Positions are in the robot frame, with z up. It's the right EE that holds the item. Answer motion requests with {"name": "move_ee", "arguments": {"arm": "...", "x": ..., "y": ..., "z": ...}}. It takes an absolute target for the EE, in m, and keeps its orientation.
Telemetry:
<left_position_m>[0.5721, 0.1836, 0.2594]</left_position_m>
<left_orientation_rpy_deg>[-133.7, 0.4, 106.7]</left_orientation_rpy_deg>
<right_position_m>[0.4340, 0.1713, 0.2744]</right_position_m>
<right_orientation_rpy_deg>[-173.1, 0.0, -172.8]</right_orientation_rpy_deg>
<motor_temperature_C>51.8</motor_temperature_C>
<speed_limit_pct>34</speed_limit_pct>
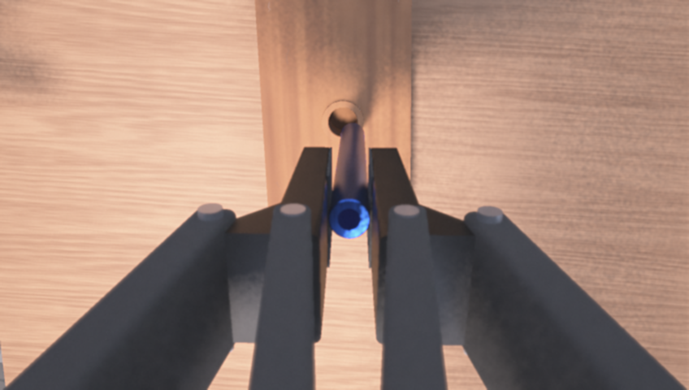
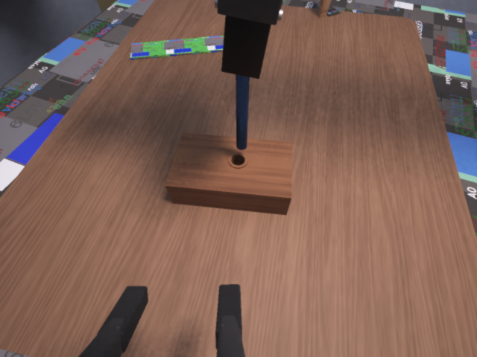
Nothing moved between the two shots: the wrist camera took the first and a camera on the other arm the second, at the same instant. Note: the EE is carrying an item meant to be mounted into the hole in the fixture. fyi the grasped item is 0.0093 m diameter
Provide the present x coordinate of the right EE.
0.4340
